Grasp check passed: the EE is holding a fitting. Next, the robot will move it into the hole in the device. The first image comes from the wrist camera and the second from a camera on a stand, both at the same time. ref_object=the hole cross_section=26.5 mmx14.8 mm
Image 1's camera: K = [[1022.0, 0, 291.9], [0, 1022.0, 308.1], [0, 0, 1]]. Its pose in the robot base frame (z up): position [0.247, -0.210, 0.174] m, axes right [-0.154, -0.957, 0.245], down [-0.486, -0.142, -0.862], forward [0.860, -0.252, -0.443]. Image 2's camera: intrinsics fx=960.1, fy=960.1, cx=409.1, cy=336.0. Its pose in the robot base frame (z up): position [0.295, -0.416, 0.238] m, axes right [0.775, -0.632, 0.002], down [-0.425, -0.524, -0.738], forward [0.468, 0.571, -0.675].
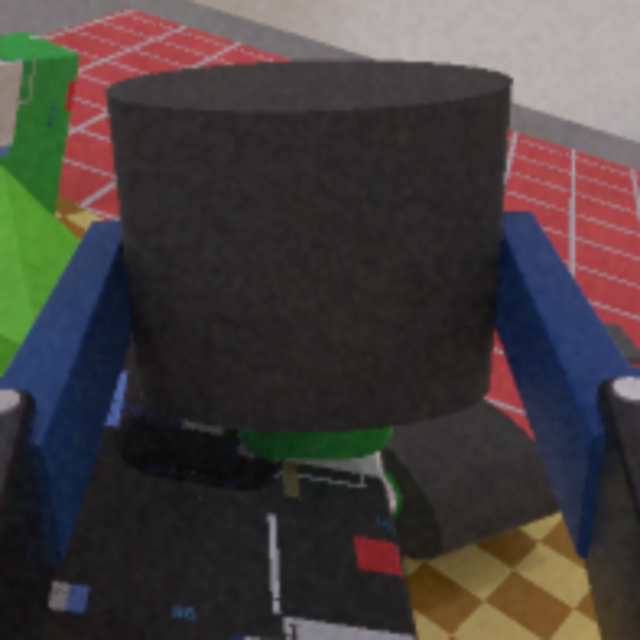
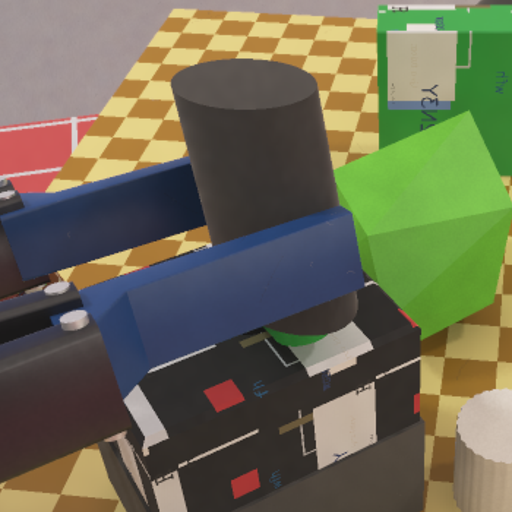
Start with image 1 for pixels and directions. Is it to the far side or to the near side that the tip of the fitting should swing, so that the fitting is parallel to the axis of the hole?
Near side
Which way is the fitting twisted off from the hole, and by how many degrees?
Clockwise, 3°
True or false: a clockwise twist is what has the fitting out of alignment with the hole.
True
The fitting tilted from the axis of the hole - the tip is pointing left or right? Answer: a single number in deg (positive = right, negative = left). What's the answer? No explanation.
16
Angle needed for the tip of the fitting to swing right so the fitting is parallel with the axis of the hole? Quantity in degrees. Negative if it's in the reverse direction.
-16
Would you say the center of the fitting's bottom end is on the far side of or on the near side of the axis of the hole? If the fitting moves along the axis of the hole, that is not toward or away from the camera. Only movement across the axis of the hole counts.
Far side
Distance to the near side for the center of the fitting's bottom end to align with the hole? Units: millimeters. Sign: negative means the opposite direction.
8.9
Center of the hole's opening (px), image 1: [198, 452]
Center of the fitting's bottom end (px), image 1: [315, 435]
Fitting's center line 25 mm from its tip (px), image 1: [312, 304]
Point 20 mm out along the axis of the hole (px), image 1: [225, 348]
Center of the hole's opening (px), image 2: [241, 300]
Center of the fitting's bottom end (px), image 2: [294, 324]
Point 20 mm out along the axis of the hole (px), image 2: [232, 238]
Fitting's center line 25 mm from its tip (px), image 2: [273, 231]
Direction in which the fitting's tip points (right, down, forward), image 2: [0.14, 0.87, 0.48]
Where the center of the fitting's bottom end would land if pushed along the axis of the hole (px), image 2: [295, 334]
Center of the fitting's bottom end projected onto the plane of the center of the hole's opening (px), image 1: [310, 452]
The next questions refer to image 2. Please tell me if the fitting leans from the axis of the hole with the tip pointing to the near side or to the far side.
Near side
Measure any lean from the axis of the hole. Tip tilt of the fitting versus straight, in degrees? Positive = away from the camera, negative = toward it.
-15°
